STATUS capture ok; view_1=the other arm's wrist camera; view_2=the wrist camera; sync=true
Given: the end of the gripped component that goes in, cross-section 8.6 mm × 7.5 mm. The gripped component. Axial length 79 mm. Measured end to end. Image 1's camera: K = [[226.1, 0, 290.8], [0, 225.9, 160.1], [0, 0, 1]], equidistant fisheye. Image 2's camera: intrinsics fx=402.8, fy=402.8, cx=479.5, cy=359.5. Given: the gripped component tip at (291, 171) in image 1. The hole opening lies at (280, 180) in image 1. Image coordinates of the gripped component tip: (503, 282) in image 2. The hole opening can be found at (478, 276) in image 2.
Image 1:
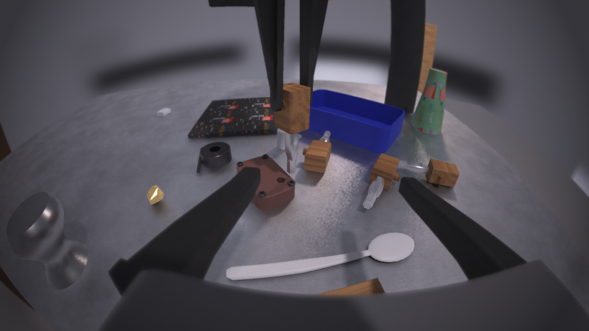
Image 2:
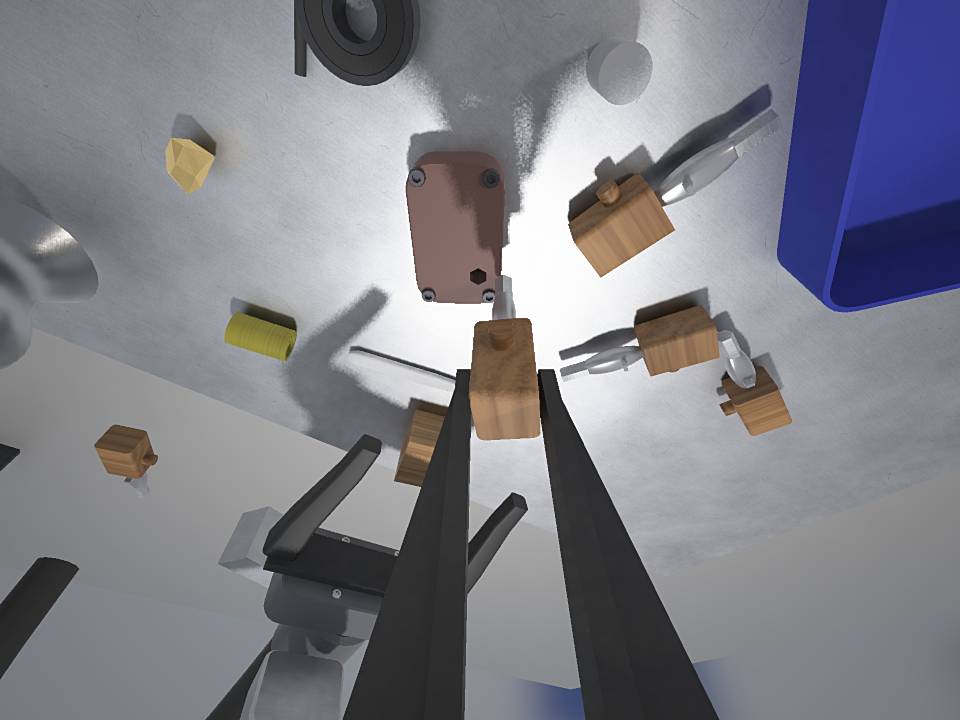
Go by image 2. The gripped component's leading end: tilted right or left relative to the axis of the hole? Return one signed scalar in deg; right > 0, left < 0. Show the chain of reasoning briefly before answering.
Leading end at (503, 282)
50 mm back along its center line: (505, 353)
If it were straight, that would be at (505, 353)
The difference has a component of 0.1 px left
At about 2.78 px/mm, that's 0.1 / 2.78 = 0.0 mm
Its back end leans asin(0.0 / 50) = 0° that way
Final answer: 0
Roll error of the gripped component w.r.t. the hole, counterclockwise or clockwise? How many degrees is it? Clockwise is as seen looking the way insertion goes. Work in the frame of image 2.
7 deg counterclockwise
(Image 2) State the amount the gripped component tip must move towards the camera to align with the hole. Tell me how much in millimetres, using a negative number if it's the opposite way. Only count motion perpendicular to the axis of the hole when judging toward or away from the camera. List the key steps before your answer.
Image 2: leading end at (503, 282), hole at (478, 276)
Image 1: leading end at (291, 171), hole at (280, 180)
Let g be the gap along the axis, d the offset away from image 2's camera, and s the offset to the right in image 2
s ≈ 11.9 mm
In image 2 it looks 1.5 mm out along the axis: 0.49 g + 0.87 d - 0.05 s = 1.5
In image 1 it looks 7.8 mm out along the axis: 0.8 g - 0.54 d + 0.28 s = 7.8
Solving: g = 5.2 mm, d = -0.5 mm
Final answer: -0.5
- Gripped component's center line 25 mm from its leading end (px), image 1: (291, 148)
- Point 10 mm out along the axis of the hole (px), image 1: (280, 171)
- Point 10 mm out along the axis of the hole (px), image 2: (477, 288)
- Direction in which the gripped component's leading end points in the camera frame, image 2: [0.04, -0.66, 0.75]
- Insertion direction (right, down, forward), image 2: [0.04, -0.66, 0.75]
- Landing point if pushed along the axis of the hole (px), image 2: (503, 276)
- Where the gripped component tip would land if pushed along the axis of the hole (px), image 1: (291, 175)
